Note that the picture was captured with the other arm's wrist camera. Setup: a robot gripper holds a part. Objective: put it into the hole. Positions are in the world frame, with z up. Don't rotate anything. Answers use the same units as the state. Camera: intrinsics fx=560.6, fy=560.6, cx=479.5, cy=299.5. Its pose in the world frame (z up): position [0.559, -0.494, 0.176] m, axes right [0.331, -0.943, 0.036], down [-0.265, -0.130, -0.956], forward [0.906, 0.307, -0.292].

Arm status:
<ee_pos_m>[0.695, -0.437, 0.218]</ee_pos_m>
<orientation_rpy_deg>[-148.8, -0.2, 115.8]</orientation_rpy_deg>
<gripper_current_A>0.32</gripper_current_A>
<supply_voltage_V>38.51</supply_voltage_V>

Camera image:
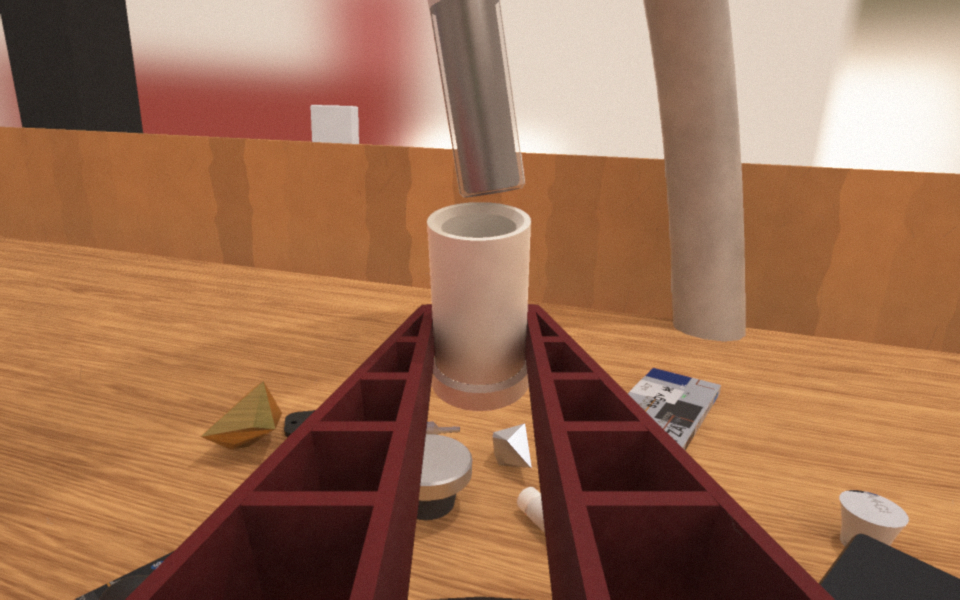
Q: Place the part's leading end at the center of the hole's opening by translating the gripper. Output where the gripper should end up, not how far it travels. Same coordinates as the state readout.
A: [0.687, -0.436, 0.212]
